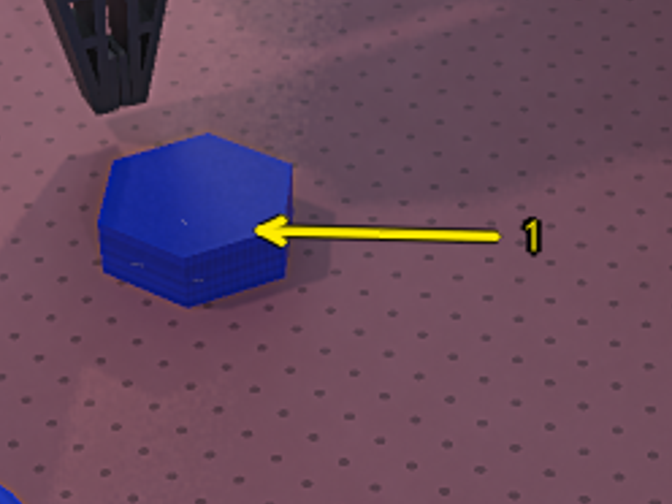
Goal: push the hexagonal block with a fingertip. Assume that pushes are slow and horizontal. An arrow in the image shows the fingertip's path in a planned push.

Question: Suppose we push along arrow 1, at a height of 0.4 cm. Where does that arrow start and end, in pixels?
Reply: From [495, 236] to [260, 230]

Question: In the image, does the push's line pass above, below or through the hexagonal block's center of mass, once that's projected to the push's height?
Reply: Through it

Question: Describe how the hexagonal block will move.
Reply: It slides along with almost no turn.
